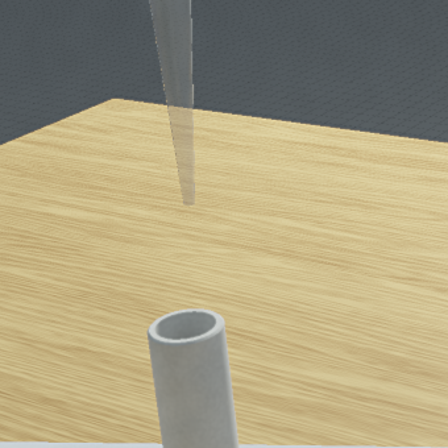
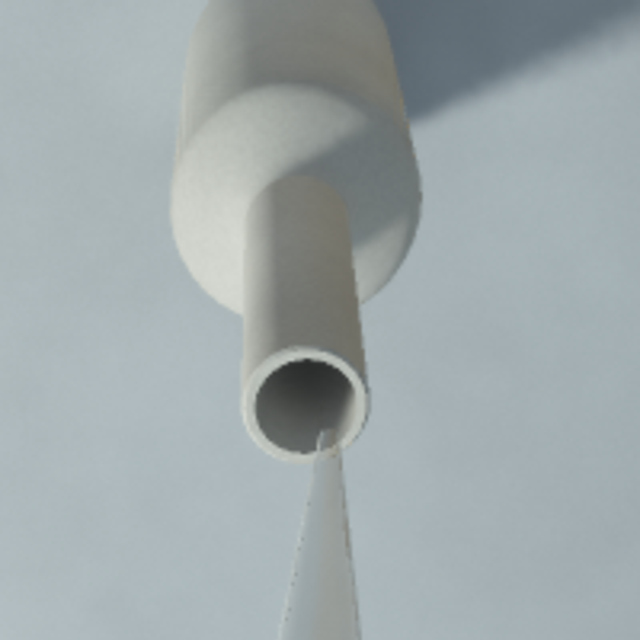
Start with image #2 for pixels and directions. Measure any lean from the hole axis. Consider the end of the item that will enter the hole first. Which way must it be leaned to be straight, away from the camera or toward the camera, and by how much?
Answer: Away from the camera, 2°
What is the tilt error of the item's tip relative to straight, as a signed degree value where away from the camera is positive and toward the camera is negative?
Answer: -2°
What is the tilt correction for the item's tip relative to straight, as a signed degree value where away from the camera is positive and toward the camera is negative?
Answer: +2°
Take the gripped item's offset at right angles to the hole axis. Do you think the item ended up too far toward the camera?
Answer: Yes
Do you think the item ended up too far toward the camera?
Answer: Yes
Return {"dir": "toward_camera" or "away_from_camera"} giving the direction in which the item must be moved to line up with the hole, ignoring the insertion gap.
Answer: {"dir": "away_from_camera"}
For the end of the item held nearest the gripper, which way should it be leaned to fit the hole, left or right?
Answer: right
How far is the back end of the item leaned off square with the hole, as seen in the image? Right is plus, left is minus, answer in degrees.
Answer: -3°
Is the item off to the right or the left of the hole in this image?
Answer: The right
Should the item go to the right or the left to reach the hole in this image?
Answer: The left
